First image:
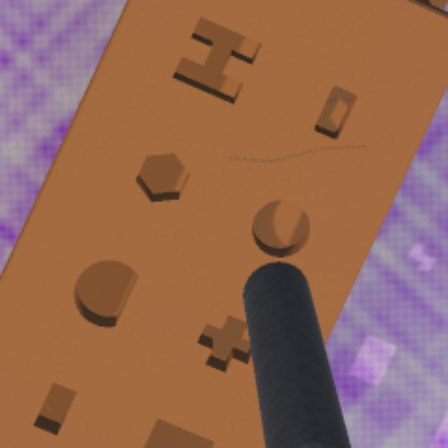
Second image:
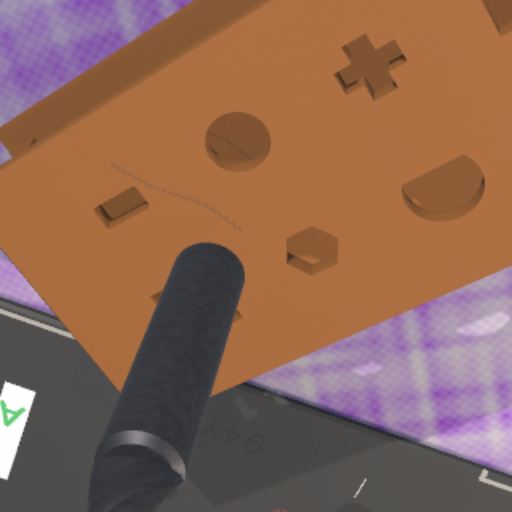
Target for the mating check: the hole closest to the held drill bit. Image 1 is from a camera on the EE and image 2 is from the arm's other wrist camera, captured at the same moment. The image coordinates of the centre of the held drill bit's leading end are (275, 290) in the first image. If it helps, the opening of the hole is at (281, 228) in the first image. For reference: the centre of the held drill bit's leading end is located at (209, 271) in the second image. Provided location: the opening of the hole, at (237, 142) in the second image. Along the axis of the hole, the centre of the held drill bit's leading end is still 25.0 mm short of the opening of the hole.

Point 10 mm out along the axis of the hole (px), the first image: (283, 261)
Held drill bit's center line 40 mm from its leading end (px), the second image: (128, 499)
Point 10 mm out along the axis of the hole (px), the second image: (229, 179)
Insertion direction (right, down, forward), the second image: [0.22, -0.59, 0.78]
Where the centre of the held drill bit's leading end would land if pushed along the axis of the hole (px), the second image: (232, 168)
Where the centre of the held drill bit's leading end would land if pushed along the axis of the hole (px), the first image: (271, 205)
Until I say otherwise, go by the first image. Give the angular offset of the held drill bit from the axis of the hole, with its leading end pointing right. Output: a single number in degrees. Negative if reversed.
-4
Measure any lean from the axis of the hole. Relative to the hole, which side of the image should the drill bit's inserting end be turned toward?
Right
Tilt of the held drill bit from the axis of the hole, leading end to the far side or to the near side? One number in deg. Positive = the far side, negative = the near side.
-1
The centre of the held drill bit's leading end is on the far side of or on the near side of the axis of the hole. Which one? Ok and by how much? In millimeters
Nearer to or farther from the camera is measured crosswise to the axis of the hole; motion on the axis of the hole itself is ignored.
Near side, 4 mm
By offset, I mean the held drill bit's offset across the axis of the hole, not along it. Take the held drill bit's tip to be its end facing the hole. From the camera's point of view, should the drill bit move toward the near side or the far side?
Toward the far side.
